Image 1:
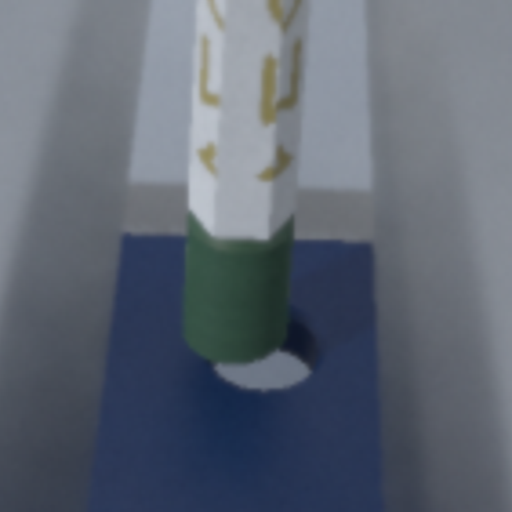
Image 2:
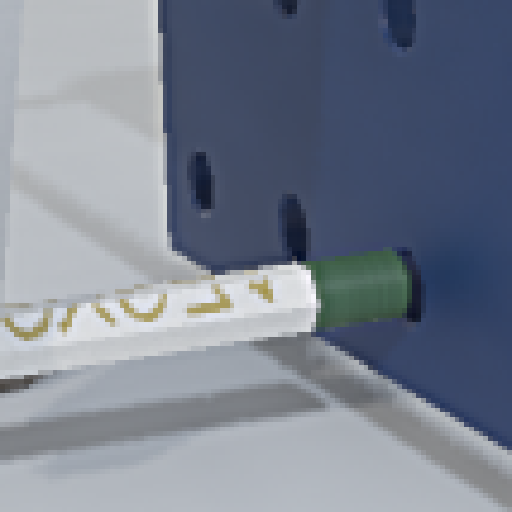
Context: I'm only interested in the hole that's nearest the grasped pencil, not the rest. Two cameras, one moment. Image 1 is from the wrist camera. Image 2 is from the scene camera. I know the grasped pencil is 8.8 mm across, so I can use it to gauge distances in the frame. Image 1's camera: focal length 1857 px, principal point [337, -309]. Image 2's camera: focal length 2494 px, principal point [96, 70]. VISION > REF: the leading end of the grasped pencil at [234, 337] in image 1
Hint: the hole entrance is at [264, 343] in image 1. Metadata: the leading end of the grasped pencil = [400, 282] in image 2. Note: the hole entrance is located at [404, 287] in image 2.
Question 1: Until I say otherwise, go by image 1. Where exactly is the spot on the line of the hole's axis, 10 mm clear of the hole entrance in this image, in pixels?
[268, 247]
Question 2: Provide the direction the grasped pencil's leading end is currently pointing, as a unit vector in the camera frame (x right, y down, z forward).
[-0.07, 0.93, 0.36]
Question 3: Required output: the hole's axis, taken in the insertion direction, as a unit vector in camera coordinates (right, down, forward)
[-0.05, 0.93, 0.38]
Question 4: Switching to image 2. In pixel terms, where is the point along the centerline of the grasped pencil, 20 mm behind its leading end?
[252, 304]
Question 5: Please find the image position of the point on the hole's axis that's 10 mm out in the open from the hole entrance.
[332, 297]
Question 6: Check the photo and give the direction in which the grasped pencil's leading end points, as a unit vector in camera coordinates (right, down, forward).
[0.95, -0.11, 0.30]
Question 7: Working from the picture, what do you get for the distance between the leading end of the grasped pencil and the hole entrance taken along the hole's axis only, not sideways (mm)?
1.8
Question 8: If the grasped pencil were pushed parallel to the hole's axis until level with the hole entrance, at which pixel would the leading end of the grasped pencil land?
[413, 280]
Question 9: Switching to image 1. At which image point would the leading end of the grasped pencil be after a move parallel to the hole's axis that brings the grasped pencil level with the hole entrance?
[233, 354]
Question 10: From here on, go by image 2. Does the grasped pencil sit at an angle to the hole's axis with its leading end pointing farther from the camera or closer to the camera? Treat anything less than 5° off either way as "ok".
ok
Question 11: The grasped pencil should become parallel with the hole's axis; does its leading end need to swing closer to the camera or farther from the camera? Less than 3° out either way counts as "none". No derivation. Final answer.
none
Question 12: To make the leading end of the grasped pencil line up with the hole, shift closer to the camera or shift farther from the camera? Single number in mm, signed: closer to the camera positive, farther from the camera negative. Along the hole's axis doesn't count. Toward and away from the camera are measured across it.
-2.8
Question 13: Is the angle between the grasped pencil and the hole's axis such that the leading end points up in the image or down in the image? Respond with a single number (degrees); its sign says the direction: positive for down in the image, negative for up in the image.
0
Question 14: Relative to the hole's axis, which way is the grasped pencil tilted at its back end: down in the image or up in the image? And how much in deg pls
0°
